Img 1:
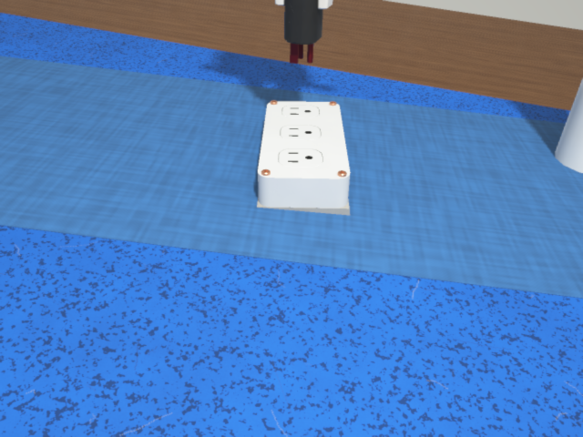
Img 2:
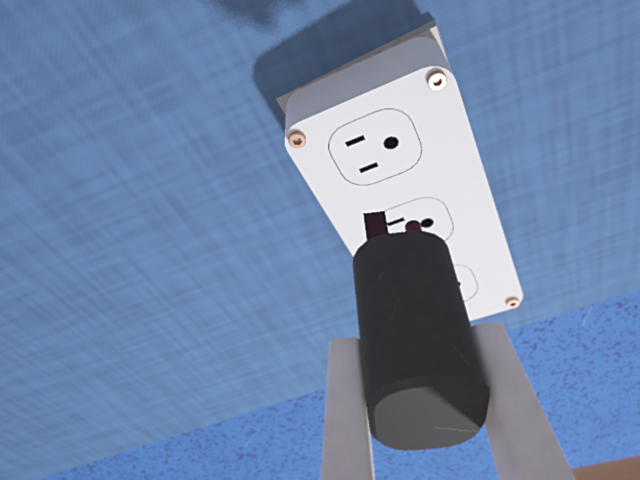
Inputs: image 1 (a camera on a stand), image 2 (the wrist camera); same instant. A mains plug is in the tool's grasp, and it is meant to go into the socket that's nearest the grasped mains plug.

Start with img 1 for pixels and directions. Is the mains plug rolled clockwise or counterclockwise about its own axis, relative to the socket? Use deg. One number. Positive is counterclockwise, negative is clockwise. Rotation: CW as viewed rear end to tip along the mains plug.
-18

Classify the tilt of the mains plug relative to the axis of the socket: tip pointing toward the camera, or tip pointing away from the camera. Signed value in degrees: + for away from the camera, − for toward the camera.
0
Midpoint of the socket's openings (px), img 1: (300, 111)
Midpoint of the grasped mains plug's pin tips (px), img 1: (302, 61)
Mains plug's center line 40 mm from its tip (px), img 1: (303, 7)
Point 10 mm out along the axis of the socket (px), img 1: (300, 99)
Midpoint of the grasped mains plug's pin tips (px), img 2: (392, 227)
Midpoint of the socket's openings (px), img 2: (375, 149)
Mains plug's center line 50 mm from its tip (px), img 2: (420, 375)
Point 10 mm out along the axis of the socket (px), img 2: (378, 166)
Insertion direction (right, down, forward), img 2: [-0.04, -0.70, 0.72]
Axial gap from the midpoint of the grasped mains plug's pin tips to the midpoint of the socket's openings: 40.9 mm
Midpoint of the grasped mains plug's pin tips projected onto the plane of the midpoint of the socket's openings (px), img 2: (377, 148)
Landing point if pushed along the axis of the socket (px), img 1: (301, 111)

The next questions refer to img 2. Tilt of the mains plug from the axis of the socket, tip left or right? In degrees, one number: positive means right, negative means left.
0
